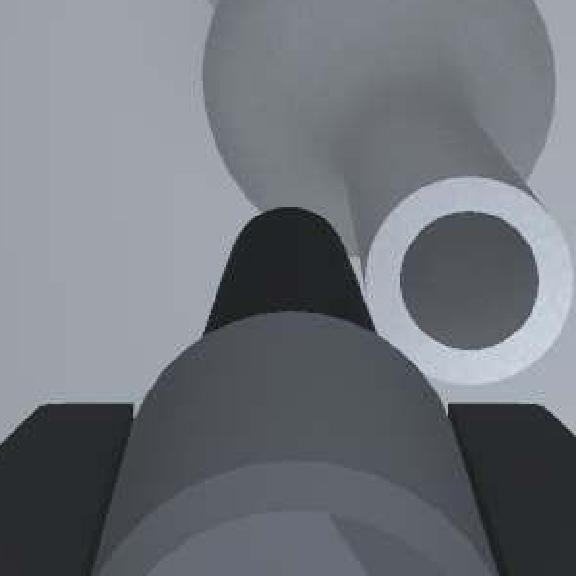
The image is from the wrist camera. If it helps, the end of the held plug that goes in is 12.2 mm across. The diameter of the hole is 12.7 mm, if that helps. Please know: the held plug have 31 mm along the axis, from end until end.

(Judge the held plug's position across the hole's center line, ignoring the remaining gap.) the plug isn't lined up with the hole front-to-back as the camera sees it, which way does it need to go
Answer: back, away from the camera
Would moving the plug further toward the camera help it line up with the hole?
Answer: No
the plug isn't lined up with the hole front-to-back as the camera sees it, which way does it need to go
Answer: back, away from the camera
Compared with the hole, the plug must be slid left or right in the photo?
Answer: Right
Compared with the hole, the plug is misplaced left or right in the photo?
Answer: Left
